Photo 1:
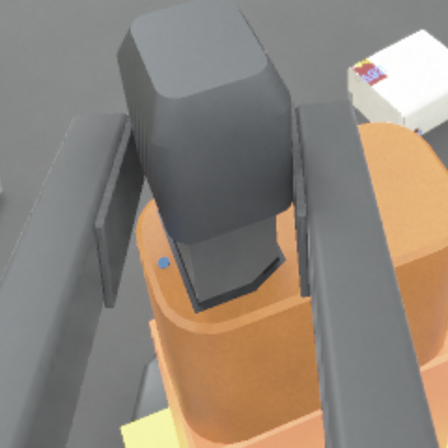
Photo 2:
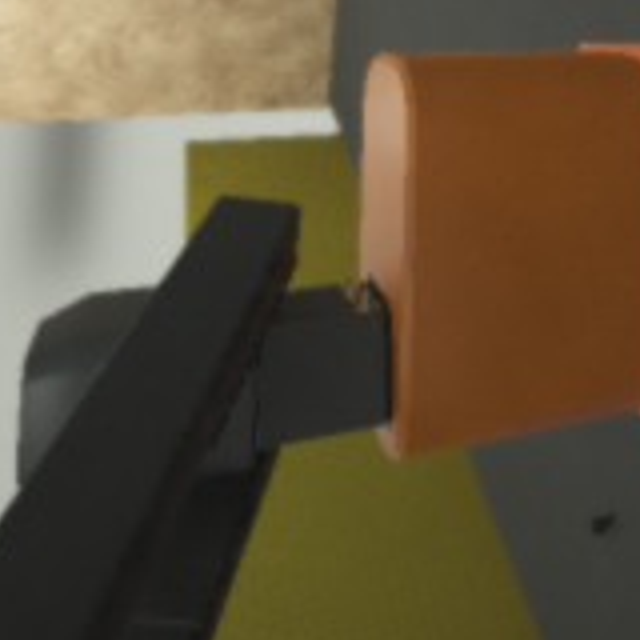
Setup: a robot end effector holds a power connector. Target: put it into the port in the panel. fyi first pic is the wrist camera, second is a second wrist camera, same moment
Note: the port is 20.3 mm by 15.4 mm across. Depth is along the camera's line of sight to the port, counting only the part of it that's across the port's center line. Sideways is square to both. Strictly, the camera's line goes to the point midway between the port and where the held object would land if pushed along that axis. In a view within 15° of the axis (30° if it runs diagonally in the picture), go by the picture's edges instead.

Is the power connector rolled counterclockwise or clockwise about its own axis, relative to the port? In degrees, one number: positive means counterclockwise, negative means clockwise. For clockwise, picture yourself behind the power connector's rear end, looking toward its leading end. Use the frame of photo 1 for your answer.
0
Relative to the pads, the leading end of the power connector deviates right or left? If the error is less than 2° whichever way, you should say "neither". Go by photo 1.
neither
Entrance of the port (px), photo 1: (222, 242)
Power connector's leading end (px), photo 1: (222, 239)
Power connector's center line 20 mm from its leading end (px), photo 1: (212, 163)
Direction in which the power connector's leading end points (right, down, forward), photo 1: [0.03, 0.75, 0.66]
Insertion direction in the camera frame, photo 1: [0.03, 0.75, 0.66]
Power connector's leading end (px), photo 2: (373, 344)
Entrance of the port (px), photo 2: (377, 344)
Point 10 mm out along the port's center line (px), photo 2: (309, 354)
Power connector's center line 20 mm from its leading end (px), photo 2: (233, 366)
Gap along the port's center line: 0.0006 m
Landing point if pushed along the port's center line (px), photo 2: (377, 344)
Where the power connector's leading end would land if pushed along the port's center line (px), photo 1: (222, 242)
